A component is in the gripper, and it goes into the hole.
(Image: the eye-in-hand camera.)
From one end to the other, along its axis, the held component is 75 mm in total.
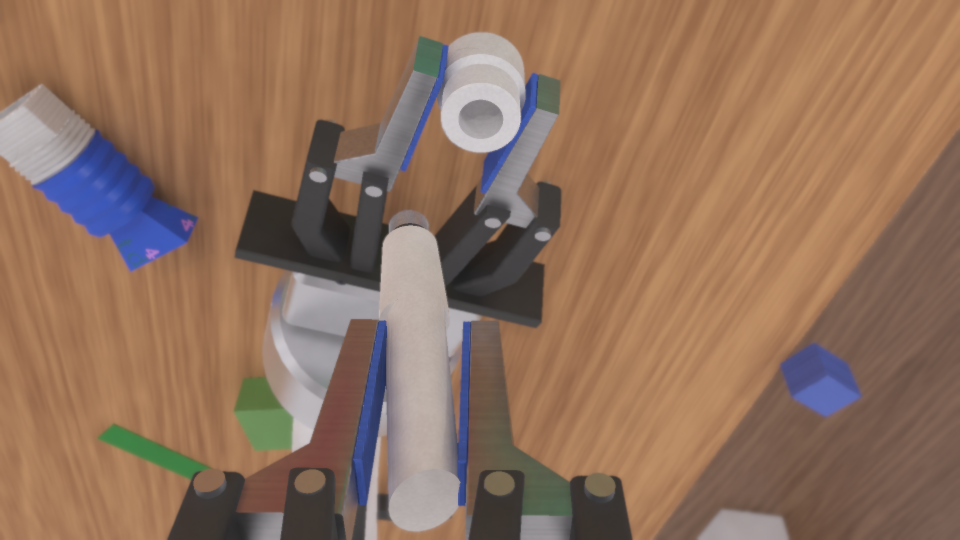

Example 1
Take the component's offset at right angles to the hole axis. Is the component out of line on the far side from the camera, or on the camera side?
On the far side from the camera, 25.1 mm.
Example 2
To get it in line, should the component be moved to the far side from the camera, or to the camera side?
To the camera side, 25.1 mm.
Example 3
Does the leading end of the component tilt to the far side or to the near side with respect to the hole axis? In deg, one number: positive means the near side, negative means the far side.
-1
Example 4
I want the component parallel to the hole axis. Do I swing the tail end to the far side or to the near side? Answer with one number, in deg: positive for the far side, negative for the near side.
1
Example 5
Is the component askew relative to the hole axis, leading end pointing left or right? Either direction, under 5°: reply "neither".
left
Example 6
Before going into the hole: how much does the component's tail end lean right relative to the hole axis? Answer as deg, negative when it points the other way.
6
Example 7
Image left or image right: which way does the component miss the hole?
Image left
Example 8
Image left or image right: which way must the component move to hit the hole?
Image right
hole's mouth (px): x=480, y=119
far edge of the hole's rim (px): x=478, y=138
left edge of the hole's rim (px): x=458, y=117
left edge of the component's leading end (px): x=389, y=224
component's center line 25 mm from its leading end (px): x=413, y=296
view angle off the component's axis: 38°
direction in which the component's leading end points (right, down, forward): [-0.11, -0.66, 0.75]
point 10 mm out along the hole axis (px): x=480, y=143
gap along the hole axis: 8.7 mm
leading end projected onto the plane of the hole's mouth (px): x=411, y=203
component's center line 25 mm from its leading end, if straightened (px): x=399, y=298
